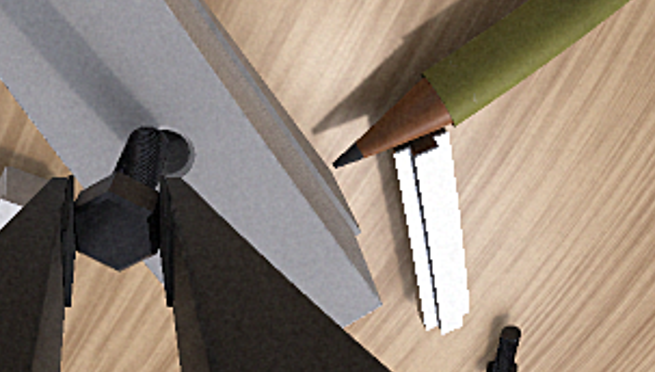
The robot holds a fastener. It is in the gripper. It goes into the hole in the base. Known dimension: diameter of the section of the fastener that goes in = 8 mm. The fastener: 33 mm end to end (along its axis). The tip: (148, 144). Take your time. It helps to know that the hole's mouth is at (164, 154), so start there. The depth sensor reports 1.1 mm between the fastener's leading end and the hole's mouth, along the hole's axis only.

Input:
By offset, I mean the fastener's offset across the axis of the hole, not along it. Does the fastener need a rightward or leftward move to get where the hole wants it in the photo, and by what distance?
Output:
Rightward, 3.2 mm
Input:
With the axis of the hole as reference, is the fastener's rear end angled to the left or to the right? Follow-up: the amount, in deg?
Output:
left, 5.8°
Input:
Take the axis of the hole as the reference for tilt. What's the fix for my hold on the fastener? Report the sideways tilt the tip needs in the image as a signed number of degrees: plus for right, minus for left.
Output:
-5.8°
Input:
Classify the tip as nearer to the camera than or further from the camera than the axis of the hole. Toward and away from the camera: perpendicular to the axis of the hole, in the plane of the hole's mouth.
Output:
nearer
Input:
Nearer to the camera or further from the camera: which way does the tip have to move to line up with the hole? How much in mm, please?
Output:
further, 2.2 mm
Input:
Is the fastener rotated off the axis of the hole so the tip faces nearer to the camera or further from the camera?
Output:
nearer
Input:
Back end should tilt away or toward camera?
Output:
toward
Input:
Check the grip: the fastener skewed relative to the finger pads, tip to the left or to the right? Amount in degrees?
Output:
right, 11.9°
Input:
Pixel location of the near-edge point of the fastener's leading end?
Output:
(151, 125)
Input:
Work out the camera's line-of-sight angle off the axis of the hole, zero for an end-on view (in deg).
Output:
23.5°
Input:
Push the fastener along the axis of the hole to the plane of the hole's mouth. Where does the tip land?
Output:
(149, 142)
